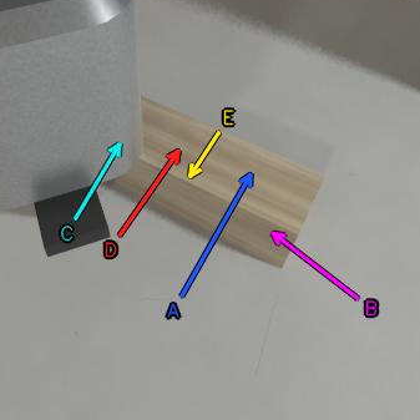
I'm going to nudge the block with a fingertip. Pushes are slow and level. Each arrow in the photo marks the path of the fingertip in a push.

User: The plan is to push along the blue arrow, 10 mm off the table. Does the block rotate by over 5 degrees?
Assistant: Yes.
